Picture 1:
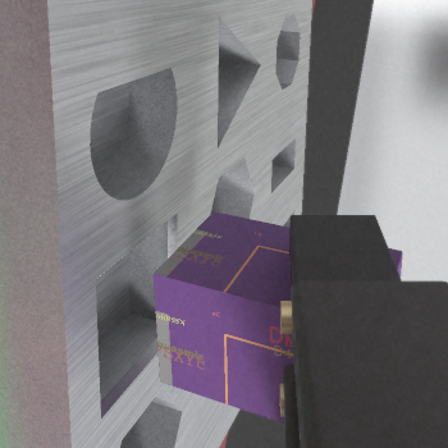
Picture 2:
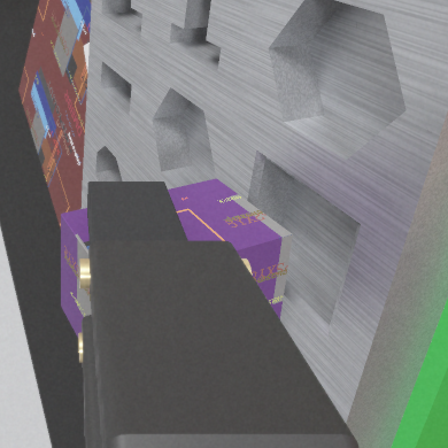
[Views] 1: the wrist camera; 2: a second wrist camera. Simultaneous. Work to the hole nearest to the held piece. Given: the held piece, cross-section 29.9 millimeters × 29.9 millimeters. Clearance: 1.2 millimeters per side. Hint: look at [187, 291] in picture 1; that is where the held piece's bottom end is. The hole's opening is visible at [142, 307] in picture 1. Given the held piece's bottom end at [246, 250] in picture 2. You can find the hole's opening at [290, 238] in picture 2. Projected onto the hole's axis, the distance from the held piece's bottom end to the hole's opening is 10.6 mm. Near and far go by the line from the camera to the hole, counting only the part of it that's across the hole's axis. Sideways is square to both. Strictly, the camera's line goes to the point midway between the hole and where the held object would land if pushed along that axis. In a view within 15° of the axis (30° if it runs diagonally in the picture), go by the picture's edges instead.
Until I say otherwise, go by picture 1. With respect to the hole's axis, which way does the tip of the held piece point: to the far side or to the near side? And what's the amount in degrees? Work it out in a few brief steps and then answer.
If it were straight, the held piece would be seen about 67° from end-on
It's seen about 66° from end-on
Its rear end leans 67 - 66 = 1° to the near side, so its tip points to the far side
So: Far side, 1°
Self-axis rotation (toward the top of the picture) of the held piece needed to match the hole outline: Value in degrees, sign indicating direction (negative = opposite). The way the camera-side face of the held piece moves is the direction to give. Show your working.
Across its tip, its midline runs from [185, 239] to [189, 340]
Matched to the hole, that would run from [187, 237] to [187, 342]
So it's rolled about 4° toward the bottom of the picture
So: 4
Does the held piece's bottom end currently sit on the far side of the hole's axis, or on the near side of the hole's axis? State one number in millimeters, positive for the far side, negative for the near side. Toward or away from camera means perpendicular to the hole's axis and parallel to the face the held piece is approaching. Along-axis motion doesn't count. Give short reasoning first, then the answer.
Picture 1: tip at [187, 291], hole at [142, 307]
Picture 2: tip at [246, 250], hole at [290, 238]
Let g be the gap along the axis, d the offset away from picture 1's camera, and s the offset downward in picture 1
s ≈ -6.4 mm
In picture 1 it looks 9.7 mm out along the axis: 0.89 g + 0.45 d + 0.01 s = 9.7
In picture 2 it looks -0.1 mm across the axis (down is positive): -1.0 d - 0.09 s = -0.1
Solving: g = 10.6 mm, d = 0.7 mm
So: 0.7
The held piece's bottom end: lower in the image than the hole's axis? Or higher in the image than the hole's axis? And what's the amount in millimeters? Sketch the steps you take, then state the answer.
Tip at [187, 291], hole at [142, 307]
Gap along the axis ≈ 10.6 mm
Pushed straight in, it lands at [151, 282]
Its miss has a component of 26.8 px toward the top of the picture
Scale that way ≈ 4.19 px/mm
Offset = 26.8 / 4.19 = 6.4 mm
So: Higher, 6.4 mm
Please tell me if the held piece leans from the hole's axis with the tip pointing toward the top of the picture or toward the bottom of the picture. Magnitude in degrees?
0°
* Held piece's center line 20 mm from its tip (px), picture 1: [260, 310]
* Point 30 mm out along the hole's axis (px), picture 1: [251, 337]
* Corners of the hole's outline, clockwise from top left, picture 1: [101, 283], [173, 222], [174, 326], [106, 406]
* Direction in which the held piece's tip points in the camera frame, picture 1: [-0.93, -0.11, 0.36]
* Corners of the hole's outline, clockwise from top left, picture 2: [260, 158], [352, 226], [323, 327], [243, 247]
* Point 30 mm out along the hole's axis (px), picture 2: [199, 263]
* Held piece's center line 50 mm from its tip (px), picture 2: [84, 297]
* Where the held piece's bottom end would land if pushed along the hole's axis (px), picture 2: [276, 241]
